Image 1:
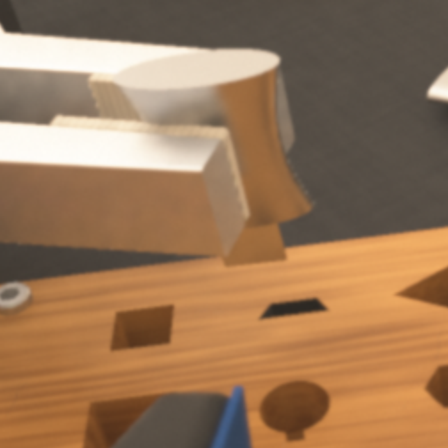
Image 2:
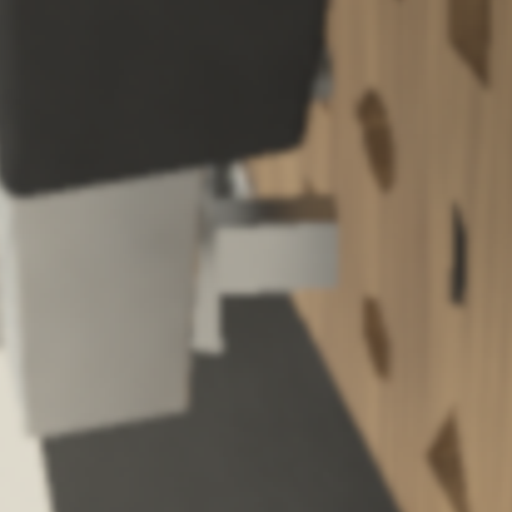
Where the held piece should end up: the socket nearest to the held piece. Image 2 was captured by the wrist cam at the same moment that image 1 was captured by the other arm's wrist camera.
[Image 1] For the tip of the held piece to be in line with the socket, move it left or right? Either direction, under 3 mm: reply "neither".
right
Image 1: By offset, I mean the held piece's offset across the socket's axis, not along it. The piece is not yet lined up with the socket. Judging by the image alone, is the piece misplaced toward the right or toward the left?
Toward the left
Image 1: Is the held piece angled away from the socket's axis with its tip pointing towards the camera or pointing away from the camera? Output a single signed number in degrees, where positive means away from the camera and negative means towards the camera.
11
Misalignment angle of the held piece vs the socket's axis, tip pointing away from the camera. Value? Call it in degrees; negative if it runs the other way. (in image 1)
11
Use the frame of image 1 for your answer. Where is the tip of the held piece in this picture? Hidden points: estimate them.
(256, 257)
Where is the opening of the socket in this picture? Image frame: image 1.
(293, 307)
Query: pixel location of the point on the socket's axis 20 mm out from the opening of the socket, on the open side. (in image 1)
(271, 212)
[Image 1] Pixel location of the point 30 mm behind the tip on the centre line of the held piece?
(212, 120)
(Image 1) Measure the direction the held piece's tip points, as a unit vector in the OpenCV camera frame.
[0.06, 0.57, 0.82]
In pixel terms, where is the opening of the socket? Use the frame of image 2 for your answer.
(459, 261)
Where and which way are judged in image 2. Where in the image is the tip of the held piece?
(336, 246)
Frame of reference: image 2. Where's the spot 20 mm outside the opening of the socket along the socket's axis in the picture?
(248, 298)
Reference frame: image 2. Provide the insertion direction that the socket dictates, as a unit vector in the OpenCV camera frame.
[0.98, -0.17, 0.08]
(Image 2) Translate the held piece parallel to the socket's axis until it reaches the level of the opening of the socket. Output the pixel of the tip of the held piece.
(460, 225)
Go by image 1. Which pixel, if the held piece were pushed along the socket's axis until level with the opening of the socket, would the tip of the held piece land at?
(270, 311)
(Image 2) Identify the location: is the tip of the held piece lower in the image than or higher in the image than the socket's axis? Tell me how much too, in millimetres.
higher, 3.3 mm
